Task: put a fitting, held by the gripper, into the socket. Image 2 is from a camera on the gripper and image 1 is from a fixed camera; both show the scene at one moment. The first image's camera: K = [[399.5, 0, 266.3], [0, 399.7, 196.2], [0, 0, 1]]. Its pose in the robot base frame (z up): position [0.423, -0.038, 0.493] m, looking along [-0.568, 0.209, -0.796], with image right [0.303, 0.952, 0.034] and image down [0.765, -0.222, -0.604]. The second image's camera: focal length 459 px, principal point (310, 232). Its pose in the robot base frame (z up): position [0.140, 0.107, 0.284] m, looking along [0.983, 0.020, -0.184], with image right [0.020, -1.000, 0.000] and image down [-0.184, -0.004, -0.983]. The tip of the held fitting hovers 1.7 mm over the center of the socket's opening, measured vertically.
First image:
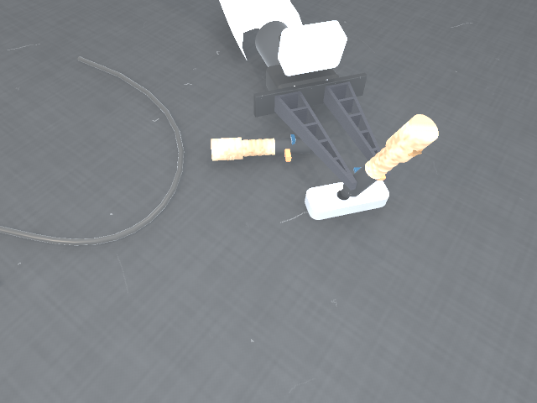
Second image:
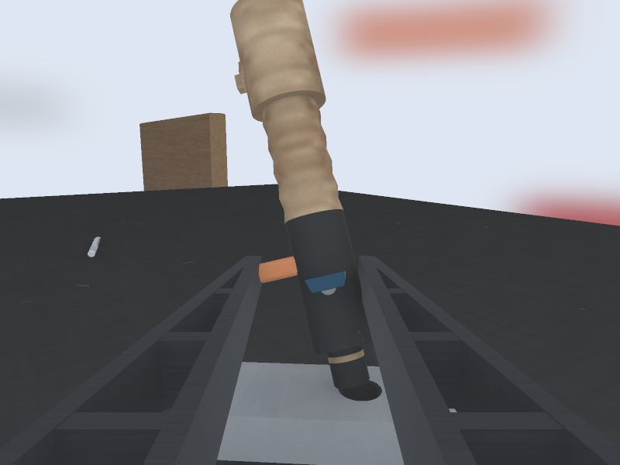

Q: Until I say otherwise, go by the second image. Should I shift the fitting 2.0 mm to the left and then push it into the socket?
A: No. That move goes the wrong way. Tilt the fitting's back end 14° to the right and 15° toward the viewer, pivoting on its tip. Shift the fitting 2.0 mm to the right. Then slide it straight in.
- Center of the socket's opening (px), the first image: (343, 195)
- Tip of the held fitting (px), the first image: (345, 193)
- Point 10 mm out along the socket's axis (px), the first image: (345, 187)
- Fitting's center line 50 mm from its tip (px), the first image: (378, 165)
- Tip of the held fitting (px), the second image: (352, 383)
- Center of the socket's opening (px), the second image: (360, 389)
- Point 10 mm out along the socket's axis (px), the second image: (360, 352)
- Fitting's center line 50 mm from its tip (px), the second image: (308, 192)
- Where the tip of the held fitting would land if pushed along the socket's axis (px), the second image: (352, 389)
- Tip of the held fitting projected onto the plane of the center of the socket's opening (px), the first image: (345, 194)
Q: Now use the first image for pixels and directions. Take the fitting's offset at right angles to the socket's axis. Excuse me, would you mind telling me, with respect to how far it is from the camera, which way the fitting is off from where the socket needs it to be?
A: Too far from the camera
